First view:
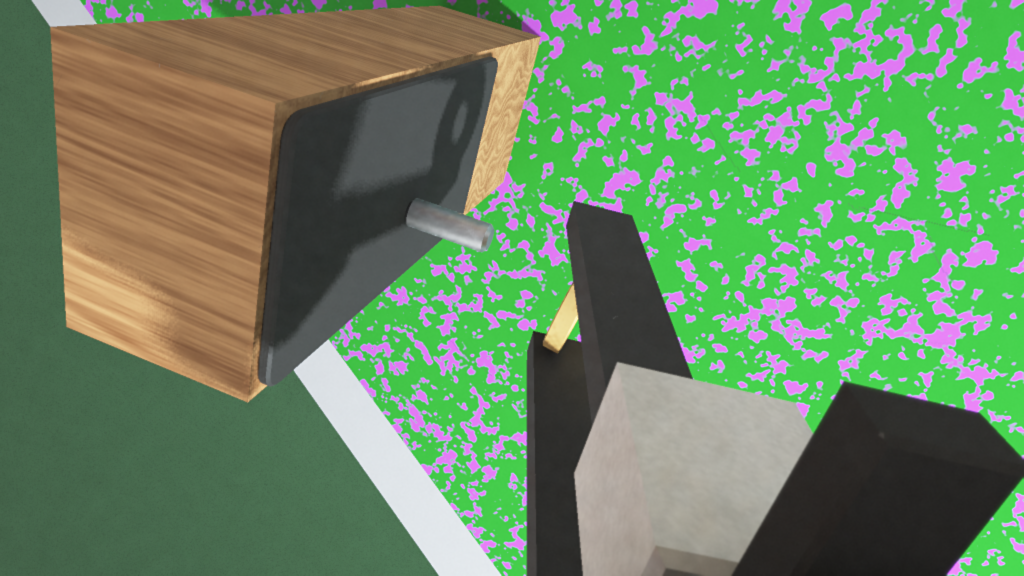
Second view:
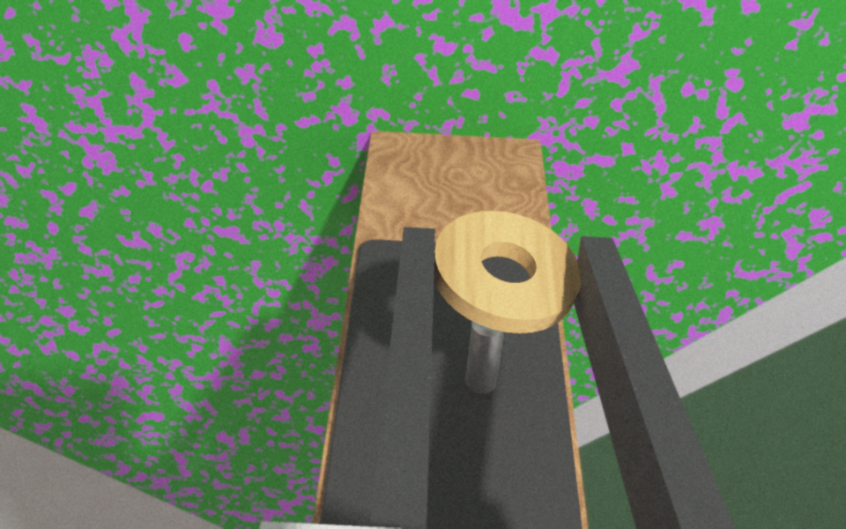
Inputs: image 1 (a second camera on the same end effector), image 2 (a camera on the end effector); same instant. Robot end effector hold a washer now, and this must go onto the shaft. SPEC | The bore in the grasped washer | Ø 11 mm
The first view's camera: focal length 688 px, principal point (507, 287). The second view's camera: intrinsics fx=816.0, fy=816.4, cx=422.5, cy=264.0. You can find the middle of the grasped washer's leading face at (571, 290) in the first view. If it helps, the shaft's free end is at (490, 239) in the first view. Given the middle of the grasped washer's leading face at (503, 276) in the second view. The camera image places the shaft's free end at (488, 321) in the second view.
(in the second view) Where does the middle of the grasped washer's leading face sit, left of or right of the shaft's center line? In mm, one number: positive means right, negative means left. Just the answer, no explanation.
1.8
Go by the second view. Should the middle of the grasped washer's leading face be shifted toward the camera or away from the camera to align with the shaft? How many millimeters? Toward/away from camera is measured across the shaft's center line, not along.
away, 10.6 mm
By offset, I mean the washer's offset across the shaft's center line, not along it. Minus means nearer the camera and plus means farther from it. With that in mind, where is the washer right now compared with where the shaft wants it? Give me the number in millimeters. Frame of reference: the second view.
-10.6 mm
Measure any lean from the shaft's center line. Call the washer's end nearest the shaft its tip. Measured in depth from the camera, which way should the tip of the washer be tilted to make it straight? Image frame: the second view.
Toward the camera
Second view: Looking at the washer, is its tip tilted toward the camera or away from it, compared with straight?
away
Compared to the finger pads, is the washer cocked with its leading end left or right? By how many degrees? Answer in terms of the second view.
left, 8 deg
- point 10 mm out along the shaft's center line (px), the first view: (527, 252)
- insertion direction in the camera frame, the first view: [-0.93, -0.34, 0.15]
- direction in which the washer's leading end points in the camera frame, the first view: [-0.87, -0.47, 0.13]
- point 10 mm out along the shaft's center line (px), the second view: (493, 289)
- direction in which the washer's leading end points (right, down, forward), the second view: [-0.17, 0.69, 0.70]
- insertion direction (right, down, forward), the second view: [-0.04, 0.74, 0.68]
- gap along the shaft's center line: 24.1 mm
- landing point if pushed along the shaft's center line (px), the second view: (492, 357)
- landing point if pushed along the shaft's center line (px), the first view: (475, 255)
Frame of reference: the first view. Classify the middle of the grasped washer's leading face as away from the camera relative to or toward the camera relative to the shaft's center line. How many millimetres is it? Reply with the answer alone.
toward, 9.6 mm
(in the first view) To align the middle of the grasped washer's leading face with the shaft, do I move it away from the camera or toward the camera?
away
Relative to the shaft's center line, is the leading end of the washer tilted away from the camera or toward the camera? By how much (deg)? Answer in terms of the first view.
toward, 1 deg
